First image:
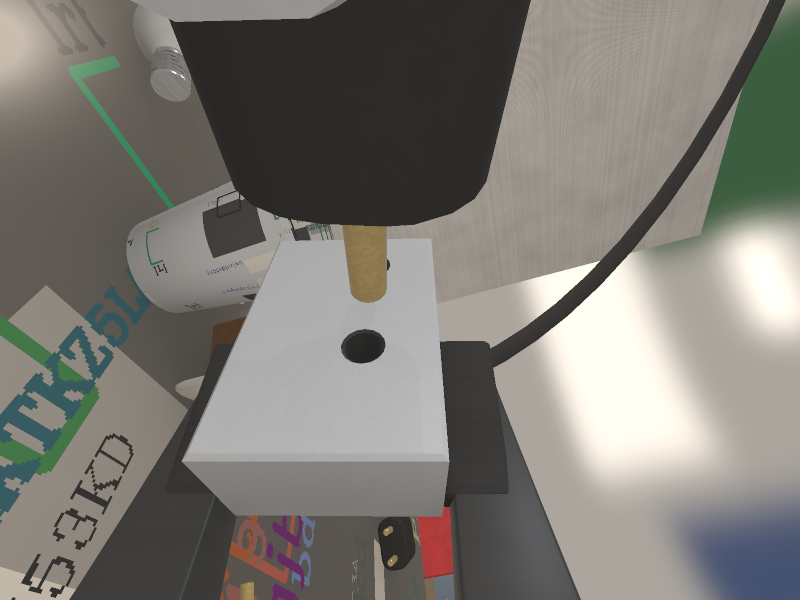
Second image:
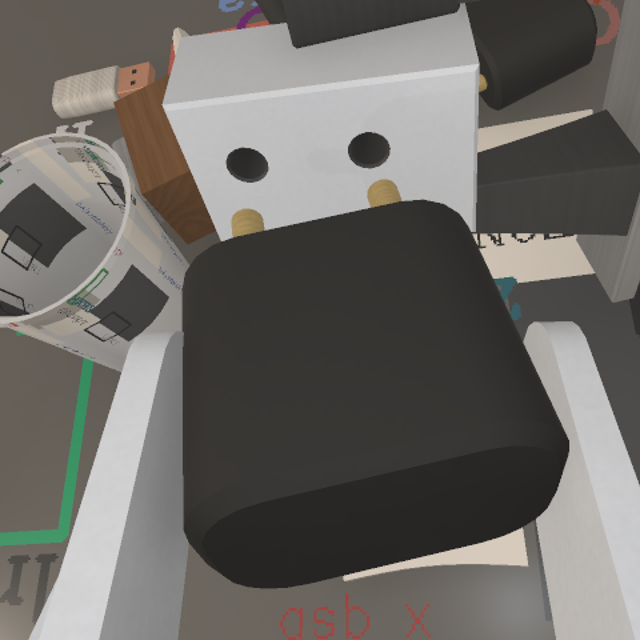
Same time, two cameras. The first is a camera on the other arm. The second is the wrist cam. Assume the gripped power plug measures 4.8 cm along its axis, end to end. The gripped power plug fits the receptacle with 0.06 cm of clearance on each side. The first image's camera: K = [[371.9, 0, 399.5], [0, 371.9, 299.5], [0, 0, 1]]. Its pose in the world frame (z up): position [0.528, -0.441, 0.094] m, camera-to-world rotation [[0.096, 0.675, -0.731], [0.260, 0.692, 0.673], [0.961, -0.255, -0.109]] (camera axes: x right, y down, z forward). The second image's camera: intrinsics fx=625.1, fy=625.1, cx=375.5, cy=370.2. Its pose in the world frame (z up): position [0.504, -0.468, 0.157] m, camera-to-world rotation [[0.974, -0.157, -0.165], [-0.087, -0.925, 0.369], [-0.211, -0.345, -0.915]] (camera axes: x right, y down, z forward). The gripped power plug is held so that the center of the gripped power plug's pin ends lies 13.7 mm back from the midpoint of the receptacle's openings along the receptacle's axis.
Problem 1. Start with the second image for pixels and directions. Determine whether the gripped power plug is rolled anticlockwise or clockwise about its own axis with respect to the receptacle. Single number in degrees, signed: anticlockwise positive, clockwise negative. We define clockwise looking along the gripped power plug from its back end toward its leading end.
-1
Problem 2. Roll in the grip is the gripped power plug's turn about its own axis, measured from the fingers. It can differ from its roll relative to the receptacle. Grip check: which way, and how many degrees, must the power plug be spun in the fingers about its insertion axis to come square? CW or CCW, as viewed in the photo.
CW 6°
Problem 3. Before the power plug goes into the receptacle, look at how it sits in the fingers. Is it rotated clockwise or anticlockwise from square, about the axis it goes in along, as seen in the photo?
It's rotated anticlockwise from square.
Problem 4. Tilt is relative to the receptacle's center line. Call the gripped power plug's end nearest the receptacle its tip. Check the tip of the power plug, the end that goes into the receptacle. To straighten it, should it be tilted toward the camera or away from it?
Toward the camera
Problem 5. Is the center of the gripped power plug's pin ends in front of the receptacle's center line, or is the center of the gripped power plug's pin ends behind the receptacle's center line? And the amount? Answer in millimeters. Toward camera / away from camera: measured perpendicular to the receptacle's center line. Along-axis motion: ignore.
in front, 3 mm
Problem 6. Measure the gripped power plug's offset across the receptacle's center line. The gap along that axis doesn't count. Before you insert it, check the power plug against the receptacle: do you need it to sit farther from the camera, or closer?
Farther
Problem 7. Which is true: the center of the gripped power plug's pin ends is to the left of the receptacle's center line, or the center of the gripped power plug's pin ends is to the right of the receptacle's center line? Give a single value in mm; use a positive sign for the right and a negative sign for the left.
+1
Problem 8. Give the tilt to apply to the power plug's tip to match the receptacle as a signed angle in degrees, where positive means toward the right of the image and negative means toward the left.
+9°
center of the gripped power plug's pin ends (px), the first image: (374, 236)
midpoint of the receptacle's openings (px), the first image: (368, 301)
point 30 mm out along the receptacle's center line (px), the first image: (343, 100)
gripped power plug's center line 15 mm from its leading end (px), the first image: (370, 128)
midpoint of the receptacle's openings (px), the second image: (307, 158)
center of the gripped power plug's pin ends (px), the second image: (314, 205)
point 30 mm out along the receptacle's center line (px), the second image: (301, 307)
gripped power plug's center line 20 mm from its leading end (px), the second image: (337, 305)
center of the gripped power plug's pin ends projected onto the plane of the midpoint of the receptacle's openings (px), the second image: (316, 144)
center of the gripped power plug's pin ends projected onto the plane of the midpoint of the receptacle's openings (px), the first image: (381, 308)
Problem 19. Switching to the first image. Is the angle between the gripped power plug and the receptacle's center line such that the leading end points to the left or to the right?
left
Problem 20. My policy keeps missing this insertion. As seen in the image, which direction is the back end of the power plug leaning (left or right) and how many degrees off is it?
Right, 2 degrees
